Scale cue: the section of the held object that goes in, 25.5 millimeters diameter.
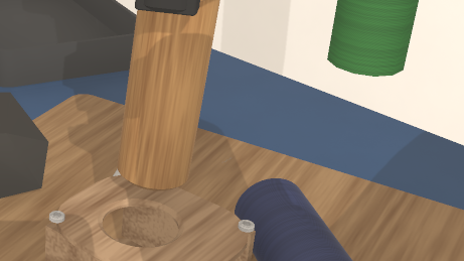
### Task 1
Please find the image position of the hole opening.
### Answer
(140, 221)

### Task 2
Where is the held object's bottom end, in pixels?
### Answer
(152, 174)

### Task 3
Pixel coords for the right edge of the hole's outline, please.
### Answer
(179, 226)

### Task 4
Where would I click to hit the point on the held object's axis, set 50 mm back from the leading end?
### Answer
(172, 44)

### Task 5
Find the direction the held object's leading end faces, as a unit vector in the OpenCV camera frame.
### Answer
[-0.06, 0.89, 0.45]

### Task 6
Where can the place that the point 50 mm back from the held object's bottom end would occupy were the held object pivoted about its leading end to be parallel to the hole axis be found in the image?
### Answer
(163, 43)

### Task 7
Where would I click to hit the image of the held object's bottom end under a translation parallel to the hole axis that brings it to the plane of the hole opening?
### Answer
(149, 201)

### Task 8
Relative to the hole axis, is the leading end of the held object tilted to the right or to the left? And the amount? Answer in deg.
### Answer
left, 3 degrees

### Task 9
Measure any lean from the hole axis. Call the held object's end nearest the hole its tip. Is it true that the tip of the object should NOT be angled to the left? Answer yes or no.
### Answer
yes

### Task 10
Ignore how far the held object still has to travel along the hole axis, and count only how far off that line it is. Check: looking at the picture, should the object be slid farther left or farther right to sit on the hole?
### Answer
Farther left

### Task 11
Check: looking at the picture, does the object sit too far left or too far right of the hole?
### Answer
Too far right

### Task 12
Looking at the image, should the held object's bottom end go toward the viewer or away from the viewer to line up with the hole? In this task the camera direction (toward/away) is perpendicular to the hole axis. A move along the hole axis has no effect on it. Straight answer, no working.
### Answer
toward

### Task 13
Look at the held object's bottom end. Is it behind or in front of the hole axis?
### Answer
behind

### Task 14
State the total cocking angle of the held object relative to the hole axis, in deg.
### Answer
3 degrees
